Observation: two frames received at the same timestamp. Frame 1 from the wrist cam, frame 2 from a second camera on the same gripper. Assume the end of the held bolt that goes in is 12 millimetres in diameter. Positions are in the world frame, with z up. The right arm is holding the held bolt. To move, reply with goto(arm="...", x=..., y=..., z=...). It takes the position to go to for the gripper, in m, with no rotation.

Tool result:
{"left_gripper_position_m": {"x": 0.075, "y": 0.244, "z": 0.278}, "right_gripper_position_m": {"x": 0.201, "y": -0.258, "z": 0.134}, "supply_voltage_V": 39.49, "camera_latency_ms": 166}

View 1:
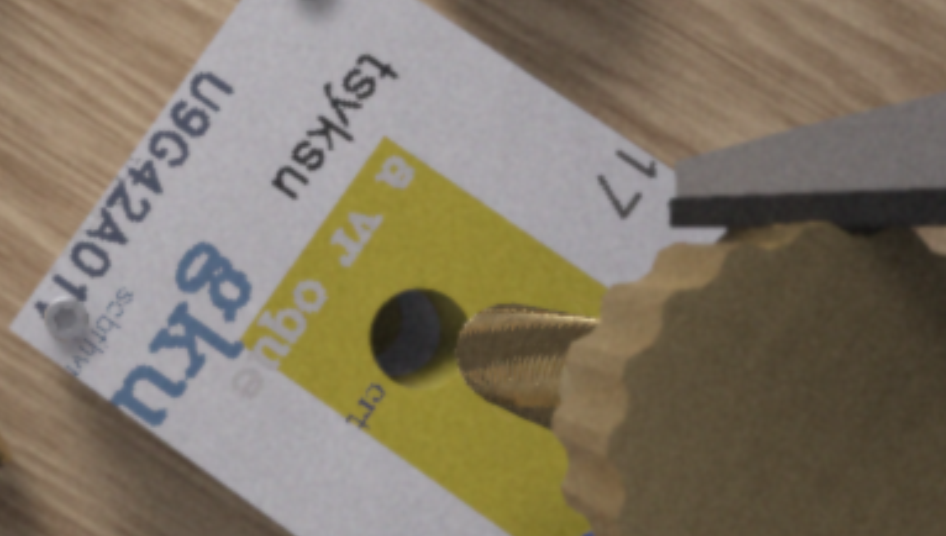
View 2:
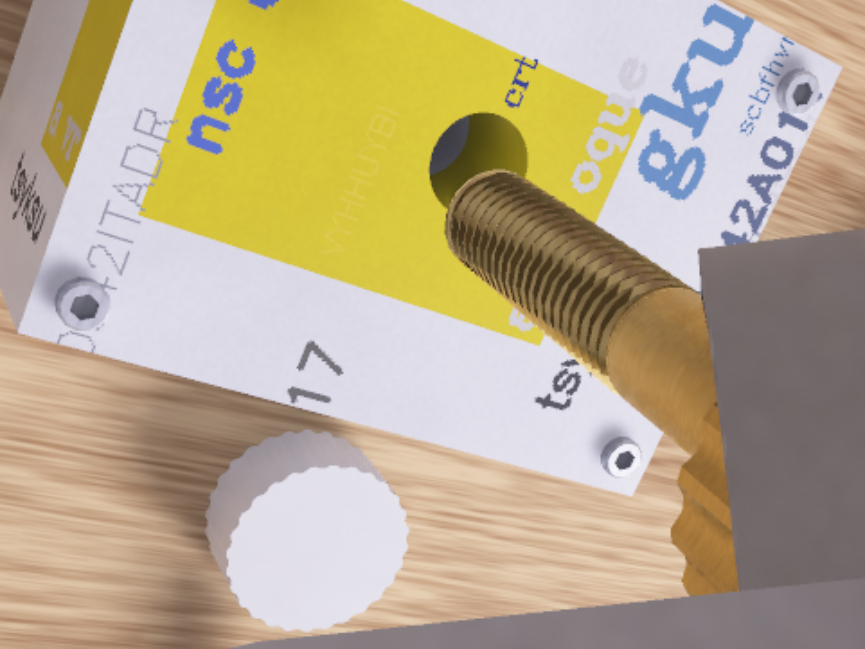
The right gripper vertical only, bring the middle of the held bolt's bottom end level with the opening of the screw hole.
goto(arm="right", x=0.201, y=-0.258, z=0.116)
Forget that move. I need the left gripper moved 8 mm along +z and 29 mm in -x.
goto(arm="left", x=0.046, y=0.244, z=0.286)
